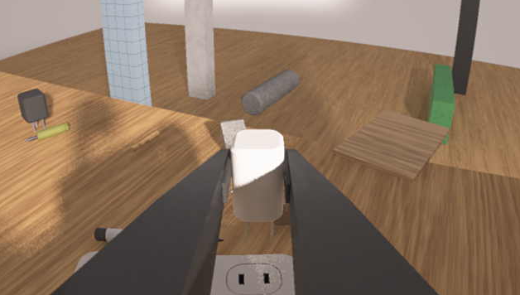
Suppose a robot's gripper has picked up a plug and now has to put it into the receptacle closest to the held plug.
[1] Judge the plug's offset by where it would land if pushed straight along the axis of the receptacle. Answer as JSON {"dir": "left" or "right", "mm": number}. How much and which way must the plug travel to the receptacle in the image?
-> {"dir": "left", "mm": 3}

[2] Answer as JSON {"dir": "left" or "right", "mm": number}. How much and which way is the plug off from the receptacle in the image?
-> {"dir": "right", "mm": 3}

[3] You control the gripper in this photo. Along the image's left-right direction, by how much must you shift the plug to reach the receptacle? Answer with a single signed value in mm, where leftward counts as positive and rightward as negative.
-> +3 mm

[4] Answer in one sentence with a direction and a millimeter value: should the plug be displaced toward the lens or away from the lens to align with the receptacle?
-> It should be displaced 8 mm toward the lens.

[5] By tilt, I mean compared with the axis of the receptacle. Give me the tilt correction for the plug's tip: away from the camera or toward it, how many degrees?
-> Away from the camera, 5°
